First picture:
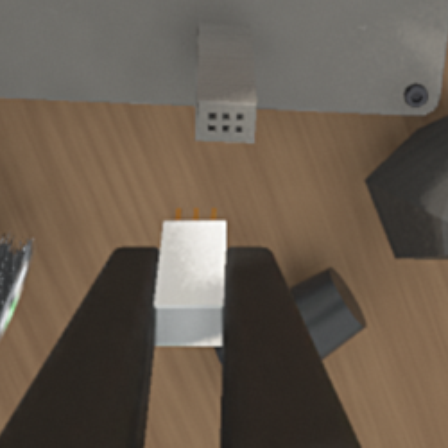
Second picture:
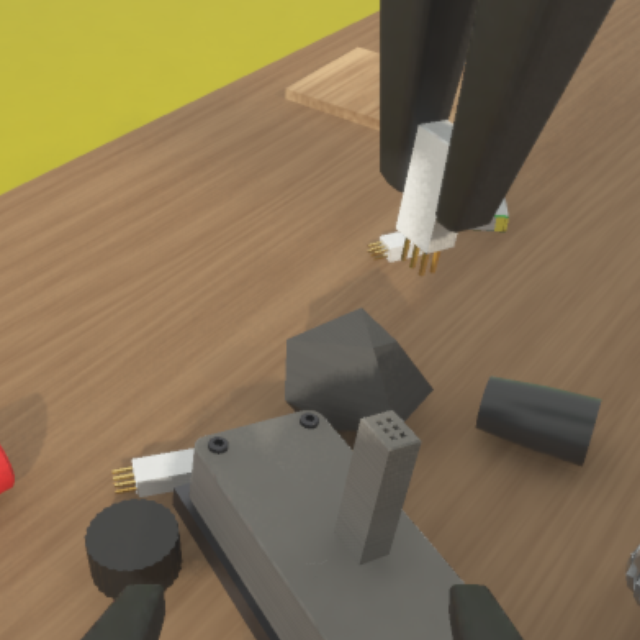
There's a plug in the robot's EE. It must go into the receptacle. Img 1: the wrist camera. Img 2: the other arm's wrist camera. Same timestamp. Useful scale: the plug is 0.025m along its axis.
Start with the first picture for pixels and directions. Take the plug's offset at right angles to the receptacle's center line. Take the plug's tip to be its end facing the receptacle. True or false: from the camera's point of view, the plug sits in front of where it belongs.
True

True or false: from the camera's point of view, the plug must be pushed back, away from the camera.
True

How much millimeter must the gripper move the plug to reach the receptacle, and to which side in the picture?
4.8 mm to the right

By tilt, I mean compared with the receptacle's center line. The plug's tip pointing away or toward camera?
away
